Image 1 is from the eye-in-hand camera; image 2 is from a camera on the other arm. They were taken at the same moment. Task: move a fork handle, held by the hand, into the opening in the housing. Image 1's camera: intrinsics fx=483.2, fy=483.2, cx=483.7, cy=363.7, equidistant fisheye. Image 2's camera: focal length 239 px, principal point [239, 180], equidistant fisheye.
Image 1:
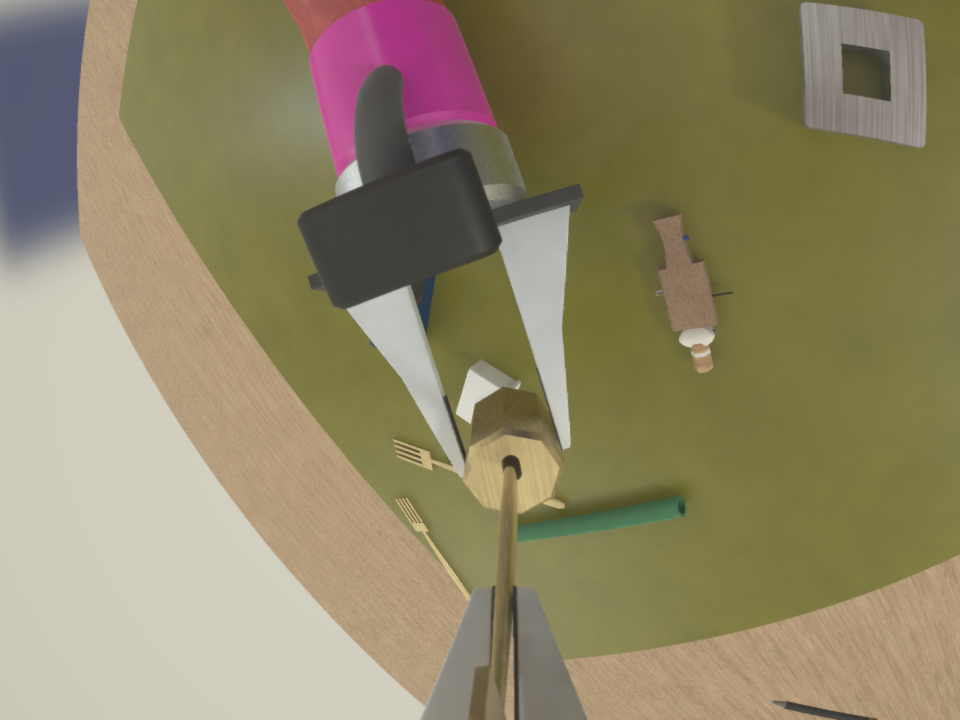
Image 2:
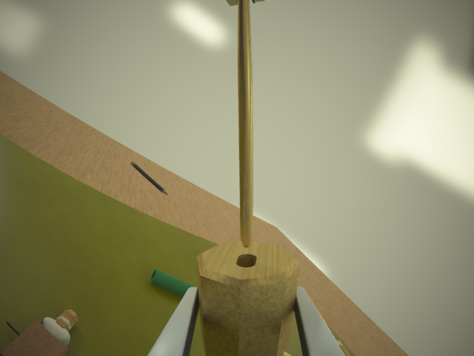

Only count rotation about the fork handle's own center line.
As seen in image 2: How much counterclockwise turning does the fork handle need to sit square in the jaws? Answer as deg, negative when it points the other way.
-12
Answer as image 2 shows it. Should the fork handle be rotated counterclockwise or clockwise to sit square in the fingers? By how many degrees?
Clockwise, 12°
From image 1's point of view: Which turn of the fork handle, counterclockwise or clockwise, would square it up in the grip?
Clockwise
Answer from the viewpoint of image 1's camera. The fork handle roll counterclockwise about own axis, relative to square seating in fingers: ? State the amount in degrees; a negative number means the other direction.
+12
